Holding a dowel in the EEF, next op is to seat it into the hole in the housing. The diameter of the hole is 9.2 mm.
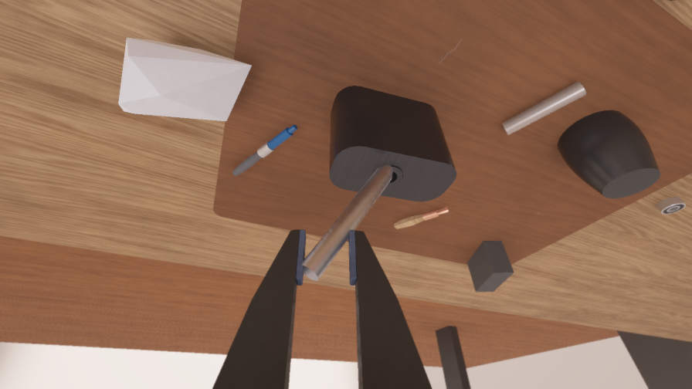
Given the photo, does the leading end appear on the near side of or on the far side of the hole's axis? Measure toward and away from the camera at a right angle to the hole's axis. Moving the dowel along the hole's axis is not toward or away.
near side
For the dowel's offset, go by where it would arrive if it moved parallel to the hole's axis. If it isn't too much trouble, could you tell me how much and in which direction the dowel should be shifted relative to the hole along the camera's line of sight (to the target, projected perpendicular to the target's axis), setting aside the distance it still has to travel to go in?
12.2 mm away from the camera
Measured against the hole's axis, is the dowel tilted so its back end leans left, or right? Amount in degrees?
31 degrees left
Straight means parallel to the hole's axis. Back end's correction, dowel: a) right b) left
a
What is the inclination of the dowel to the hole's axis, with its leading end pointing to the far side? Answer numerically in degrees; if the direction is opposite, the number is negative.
+11
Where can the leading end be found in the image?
(388, 168)
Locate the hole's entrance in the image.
(388, 177)
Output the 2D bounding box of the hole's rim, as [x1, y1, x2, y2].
[379, 171, 397, 183]
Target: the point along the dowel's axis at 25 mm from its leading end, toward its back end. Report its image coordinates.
(362, 203)
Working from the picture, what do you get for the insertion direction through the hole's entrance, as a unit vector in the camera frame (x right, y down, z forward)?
[-0.02, -0.78, 0.62]
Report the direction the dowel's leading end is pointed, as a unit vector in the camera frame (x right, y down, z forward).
[0.52, -0.63, 0.58]
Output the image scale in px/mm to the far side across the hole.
1.3
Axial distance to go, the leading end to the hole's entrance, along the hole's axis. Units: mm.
5.0 mm
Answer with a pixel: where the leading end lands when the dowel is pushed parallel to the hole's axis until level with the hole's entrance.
(387, 160)
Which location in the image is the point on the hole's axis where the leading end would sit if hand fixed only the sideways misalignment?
(389, 185)
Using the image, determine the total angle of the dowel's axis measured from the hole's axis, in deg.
33
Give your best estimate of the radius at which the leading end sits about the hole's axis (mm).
12.2
